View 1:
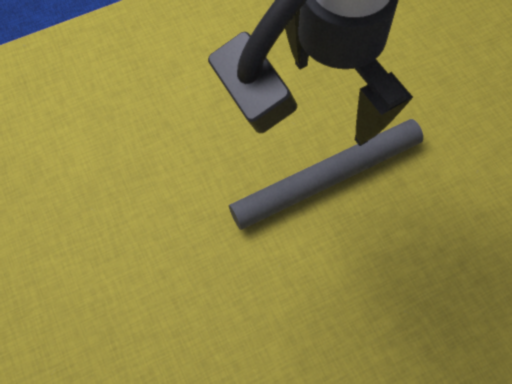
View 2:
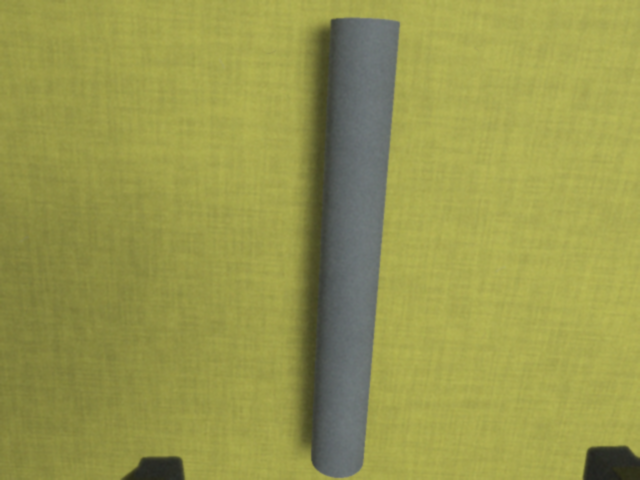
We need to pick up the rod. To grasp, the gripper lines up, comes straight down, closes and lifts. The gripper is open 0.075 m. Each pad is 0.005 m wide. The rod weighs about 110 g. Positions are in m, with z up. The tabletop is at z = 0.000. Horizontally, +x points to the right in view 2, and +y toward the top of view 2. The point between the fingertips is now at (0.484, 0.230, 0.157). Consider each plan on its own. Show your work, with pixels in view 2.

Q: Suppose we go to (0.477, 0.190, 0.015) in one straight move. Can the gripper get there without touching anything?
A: Path of the gripper's tip: (383, 467) to (330, 319)
Height above the table: 0.157 m to 0.015 m
Nothing is in the way.
Answer: Yes

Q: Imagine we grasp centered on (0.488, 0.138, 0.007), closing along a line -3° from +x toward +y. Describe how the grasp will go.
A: Open fingertips: (277, 401) and (422, 407)
Their height above the table: 0.007 m
Way in: clear.
The fingers overlap it by 0.020 m from their tips.
Width at the pads: 0.027 m
Once gripped, the pads press on it head-on.
Weight: about 110 g
Center of mass: (349, 269), 0.077 m horizontally from the middle of where it's gripped
The pads can hold that.
Answer: It's held firmly, and lifts cleanly.

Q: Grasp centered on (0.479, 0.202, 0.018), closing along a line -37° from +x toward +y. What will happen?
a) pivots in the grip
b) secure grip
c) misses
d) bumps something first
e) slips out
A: Open fingertips: (266, 252) and (397, 343)
Their height above the table: 0.018 m
Way in: clear.
The fingers overlap it by 0.009 m from their tips.
They meet a corner or a slope.
That's too steep for friction to hold.
Answer: e

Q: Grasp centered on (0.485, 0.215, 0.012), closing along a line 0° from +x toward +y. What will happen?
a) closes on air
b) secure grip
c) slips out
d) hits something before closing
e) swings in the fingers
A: Open fingertips: (265, 267) and (428, 267)
Their height above the table: 0.012 m
Way in: clear.
The fingers overlap it by 0.015 m from their tips.
Width at the pads: 0.027 m
Once gripped, the pads press on it head-on.
Weight: about 110 g
Center of mass: (349, 269), 0.002 m horizontally from the middle of where it's gripped
The pads can hold that.
Answer: b

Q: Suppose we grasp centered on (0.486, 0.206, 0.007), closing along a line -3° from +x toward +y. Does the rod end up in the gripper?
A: Open fingertips: (270, 276) and (428, 284)
Their height above the table: 0.007 m
Way in: clear.
The fingers overlap it by 0.021 m from their tips.
Width at the pads: 0.026 m
Once gripped, the pads press on it head-on.
Weight: about 110 g
Center of mass: (349, 269), 0.008 m horizontally from the middle of where it's gripped
The pads can hold that.
Answer: Yes.

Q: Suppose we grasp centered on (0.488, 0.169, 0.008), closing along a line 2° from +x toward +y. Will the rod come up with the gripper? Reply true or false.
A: Open fingertips: (275, 353) and (427, 349)
Their height above the table: 0.008 m
Way in: clear.
The fingers overlap it by 0.020 m from their tips.
Width at the pads: 0.027 m
Once gripped, the pads press on it head-on.
Weight: about 110 g
Center of mass: (349, 269), 0.046 m horizontally from the middle of where it's gripped
The pads can hold that.
Answer: true
